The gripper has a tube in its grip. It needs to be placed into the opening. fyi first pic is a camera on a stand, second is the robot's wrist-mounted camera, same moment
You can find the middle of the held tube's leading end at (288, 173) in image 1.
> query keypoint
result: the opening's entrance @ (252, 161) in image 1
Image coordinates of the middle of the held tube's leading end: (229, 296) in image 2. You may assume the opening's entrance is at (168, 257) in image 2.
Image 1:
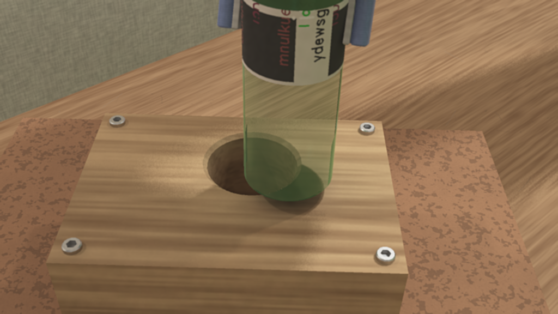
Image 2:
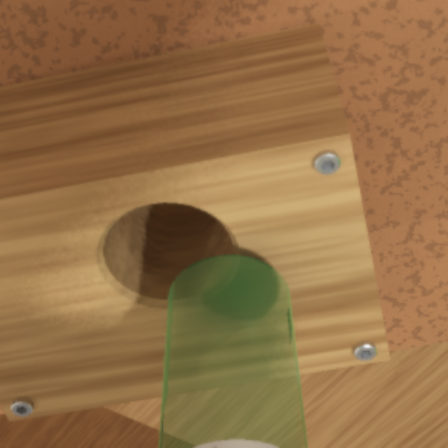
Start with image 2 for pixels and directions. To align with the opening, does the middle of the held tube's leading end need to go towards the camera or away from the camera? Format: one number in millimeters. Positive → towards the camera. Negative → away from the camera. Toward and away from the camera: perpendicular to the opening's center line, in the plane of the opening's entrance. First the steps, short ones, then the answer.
Image 2: leading end at (229, 296), opening at (168, 257)
Image 1: leading end at (288, 173), opening at (252, 161)
Let g be the gap along the axis, d the offset away from image 2's camera, and s the offset to the right in image 2
s ≈ 13.3 mm
In image 2 it looks 7.2 mm out along the axis: 0.72 g + 0.69 d - 0.04 s = 7.2
In image 1 it looks -3.5 mm out along the axis: 0.77 g - 0.61 d - 0.19 s = -3.5
Solving: g = 4.2 mm, d = 6.9 mm
=> 6.9
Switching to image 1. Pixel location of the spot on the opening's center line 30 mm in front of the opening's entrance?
(251, 81)
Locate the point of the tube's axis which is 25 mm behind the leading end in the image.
(290, 104)
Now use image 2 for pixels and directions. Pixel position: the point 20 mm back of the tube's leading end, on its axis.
(231, 381)
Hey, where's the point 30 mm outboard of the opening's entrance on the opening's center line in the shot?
(159, 385)
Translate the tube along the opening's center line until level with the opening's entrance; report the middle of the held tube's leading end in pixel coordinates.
(228, 281)
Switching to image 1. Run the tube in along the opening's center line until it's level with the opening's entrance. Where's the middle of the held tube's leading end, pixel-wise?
(287, 183)
